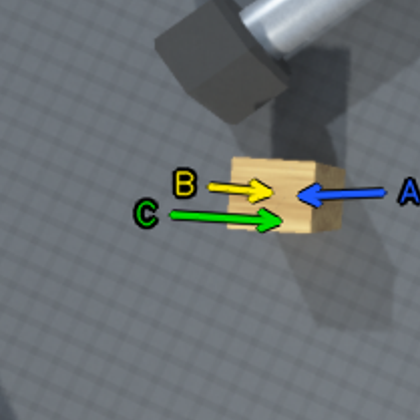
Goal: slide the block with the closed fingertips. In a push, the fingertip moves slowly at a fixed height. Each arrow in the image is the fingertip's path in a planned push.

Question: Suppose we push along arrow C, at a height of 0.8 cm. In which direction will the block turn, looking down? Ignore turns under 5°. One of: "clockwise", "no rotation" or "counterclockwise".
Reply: counterclockwise
